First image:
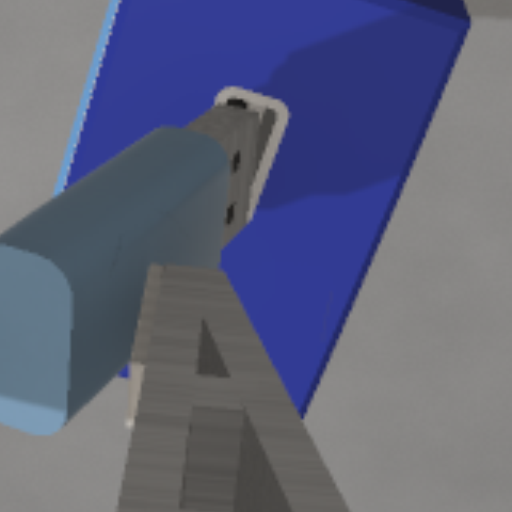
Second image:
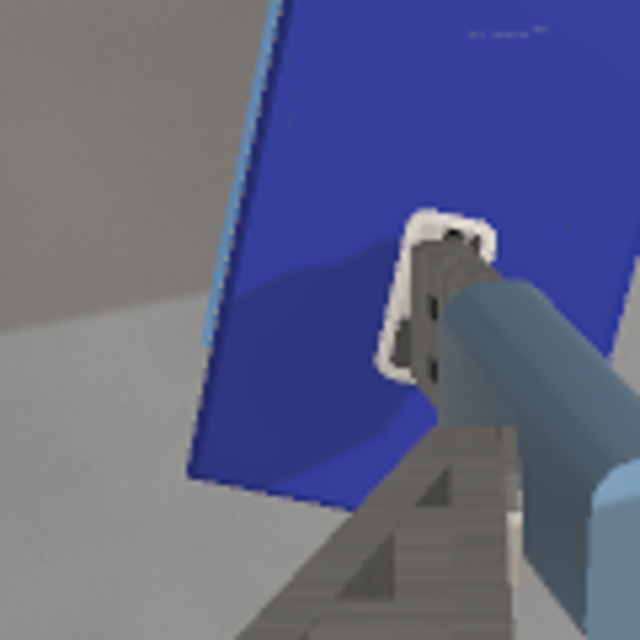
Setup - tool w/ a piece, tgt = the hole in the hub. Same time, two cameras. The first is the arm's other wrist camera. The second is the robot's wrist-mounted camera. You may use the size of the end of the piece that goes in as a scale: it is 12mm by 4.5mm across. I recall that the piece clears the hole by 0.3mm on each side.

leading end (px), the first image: (233, 164)
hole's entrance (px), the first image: (234, 159)
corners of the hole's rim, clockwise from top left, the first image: (228, 95), (279, 111), (239, 220), (190, 205)
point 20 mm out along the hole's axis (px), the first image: (224, 261)
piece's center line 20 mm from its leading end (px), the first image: (145, 237)
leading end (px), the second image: (436, 306)
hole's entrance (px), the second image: (435, 300)
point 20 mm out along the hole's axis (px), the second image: (434, 393)
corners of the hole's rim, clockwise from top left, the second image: (421, 221), (484, 235), (449, 377), (388, 364)
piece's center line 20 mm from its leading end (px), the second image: (527, 414)
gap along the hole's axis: 1.3 mm
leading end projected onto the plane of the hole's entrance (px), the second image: (436, 301)
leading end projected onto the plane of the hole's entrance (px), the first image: (233, 158)
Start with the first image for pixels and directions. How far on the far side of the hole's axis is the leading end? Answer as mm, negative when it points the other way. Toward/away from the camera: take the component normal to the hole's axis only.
0.0
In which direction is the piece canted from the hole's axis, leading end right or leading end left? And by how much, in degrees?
19.6 degrees right
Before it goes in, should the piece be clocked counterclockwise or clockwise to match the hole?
clockwise
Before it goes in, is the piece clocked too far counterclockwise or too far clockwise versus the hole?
counterclockwise
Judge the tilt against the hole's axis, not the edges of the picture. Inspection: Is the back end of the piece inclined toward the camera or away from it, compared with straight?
The back end is inclined 4.8° toward the camera.
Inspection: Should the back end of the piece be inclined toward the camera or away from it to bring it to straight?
The back end should be inclined 4.8° away from the camera.
